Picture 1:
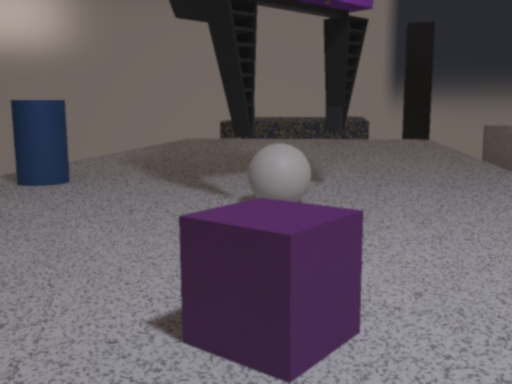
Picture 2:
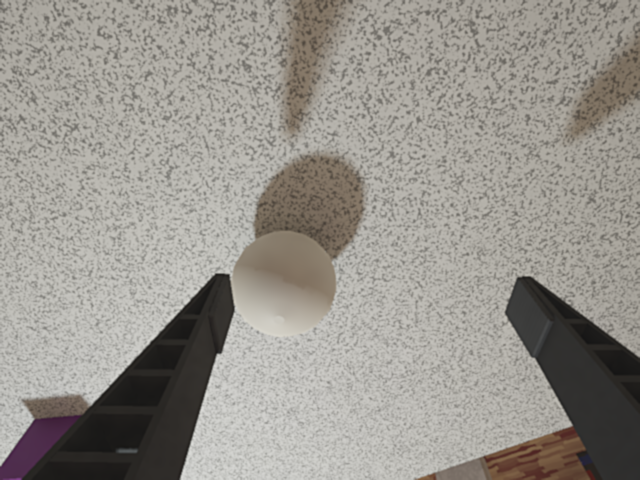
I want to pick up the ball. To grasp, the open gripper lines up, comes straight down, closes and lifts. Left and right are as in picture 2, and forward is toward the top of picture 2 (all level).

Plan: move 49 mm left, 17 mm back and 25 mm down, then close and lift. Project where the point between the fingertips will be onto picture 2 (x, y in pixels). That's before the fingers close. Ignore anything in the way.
[255, 285]

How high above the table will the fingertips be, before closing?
30 mm

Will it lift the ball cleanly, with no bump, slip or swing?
Yes.

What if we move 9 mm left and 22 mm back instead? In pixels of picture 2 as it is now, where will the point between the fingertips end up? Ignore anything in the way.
[343, 335]

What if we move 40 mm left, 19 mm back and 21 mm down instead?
[274, 294]
